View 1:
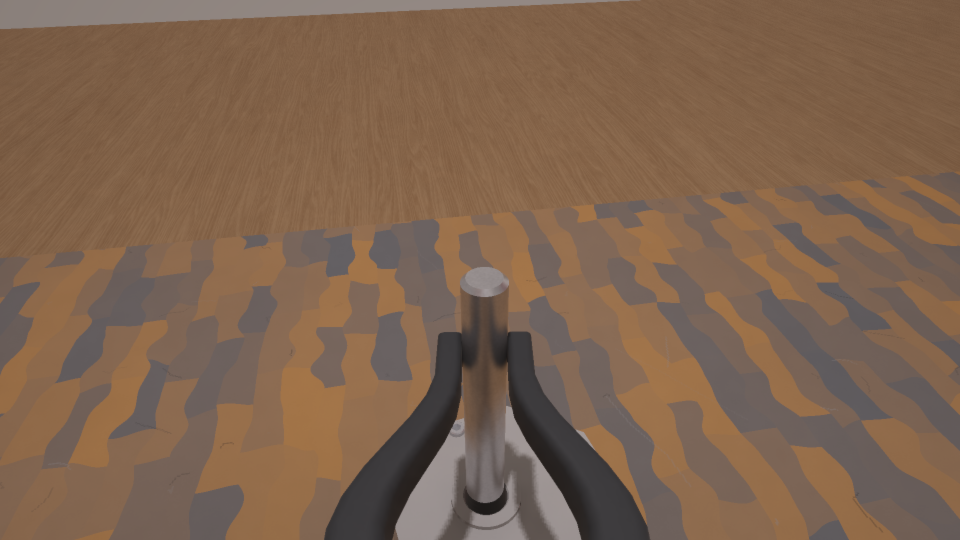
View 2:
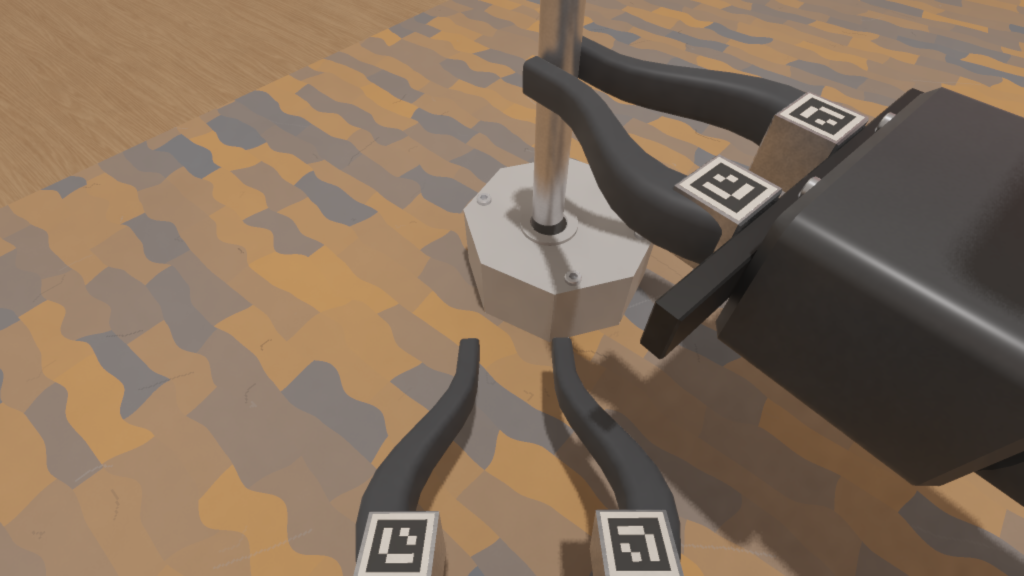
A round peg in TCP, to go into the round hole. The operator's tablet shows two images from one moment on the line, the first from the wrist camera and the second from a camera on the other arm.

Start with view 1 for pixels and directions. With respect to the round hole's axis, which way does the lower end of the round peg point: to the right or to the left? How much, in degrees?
0°
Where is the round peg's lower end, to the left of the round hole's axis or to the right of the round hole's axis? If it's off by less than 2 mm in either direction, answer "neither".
neither
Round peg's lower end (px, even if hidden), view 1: (485, 488)
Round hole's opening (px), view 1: (486, 494)
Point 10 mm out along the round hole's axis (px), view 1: (486, 477)
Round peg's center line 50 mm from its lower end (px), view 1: (484, 388)
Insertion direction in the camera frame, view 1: [0.01, 0.82, 0.57]
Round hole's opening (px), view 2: (549, 221)
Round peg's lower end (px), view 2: (547, 217)
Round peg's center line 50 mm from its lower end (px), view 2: (555, 110)
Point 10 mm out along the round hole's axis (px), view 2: (550, 204)
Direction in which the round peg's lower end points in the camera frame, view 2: [0.00, 0.62, 0.78]
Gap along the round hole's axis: 2.3 mm
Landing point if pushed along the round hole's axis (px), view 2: (547, 221)
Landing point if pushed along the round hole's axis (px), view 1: (485, 492)
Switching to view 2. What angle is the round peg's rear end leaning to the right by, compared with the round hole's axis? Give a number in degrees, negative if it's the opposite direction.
0
